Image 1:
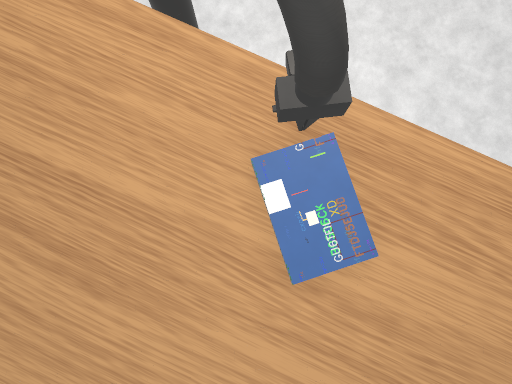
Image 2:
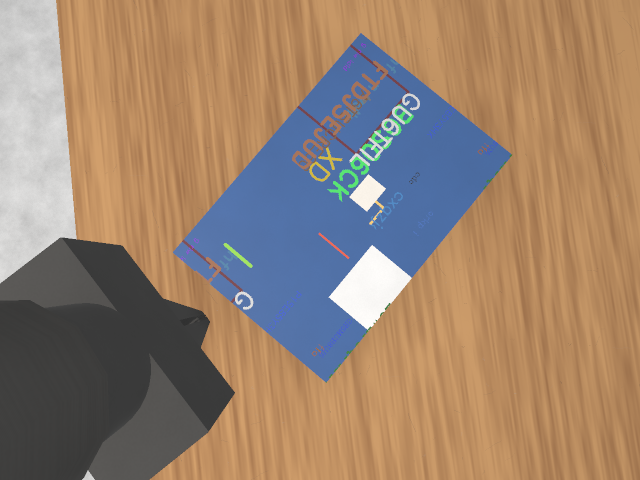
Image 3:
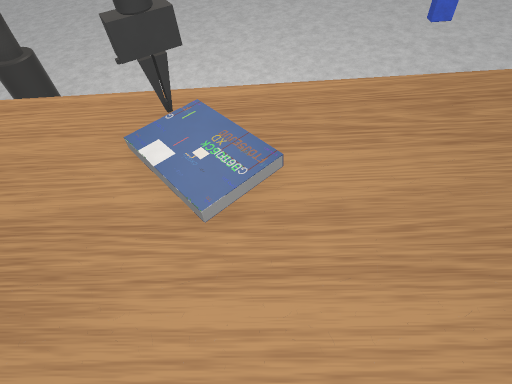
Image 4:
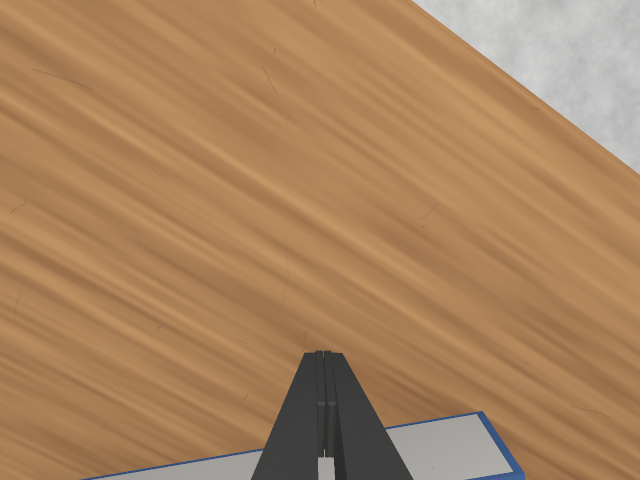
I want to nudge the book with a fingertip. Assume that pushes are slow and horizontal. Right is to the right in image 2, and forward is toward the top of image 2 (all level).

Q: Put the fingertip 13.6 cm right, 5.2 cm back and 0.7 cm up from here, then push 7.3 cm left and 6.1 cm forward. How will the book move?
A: It slides, and turns clockwise by about 20° (seen from above).
